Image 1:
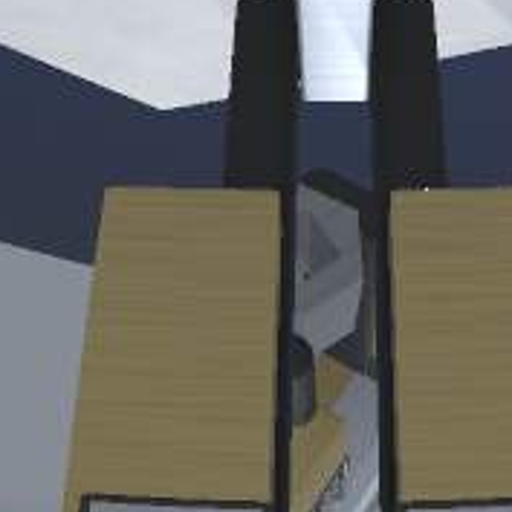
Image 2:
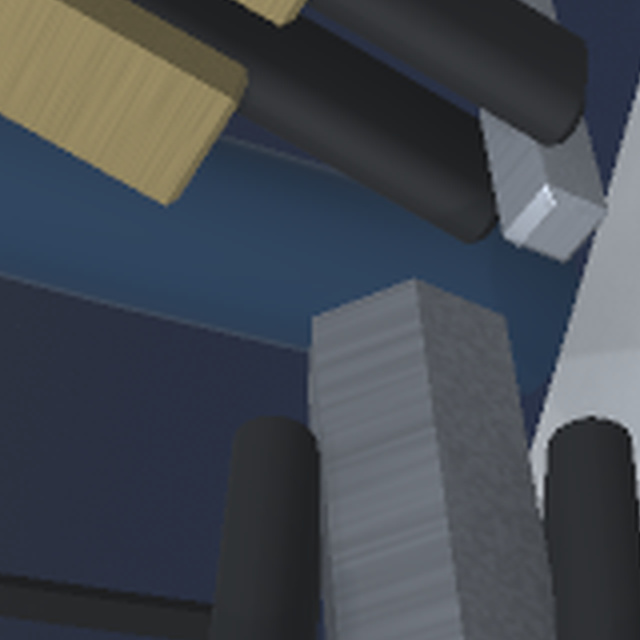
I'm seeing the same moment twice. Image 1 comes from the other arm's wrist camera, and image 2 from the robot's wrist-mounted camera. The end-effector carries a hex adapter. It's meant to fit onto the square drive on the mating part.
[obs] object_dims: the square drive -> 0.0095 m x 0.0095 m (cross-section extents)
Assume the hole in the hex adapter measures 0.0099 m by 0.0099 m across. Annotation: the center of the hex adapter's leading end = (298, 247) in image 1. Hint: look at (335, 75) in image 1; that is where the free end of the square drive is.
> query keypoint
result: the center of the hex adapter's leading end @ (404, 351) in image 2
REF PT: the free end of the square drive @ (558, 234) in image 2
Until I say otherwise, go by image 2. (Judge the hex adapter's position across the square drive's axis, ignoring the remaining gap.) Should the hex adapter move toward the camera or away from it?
away

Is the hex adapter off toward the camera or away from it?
toward

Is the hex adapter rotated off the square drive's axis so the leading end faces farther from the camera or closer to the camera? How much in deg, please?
Closer, 2°

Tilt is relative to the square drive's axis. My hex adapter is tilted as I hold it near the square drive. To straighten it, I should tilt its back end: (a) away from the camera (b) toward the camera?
b

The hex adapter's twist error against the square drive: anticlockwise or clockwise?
The twist error is clockwise.

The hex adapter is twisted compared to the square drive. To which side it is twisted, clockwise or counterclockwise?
Clockwise

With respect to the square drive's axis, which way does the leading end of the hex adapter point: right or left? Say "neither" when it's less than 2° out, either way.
neither

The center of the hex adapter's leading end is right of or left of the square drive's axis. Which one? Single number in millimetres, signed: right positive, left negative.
-19.0
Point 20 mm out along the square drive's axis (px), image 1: (335, 126)
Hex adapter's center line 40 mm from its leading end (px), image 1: (300, 300)
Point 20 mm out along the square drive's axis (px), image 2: (586, 359)
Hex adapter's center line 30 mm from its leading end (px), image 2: (434, 595)
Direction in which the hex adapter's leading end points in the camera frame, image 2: [-0.10, -0.72, 0.68]
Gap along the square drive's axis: 21.9 mm
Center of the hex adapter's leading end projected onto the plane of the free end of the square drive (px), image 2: (387, 209)
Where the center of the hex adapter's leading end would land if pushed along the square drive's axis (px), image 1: (293, 204)
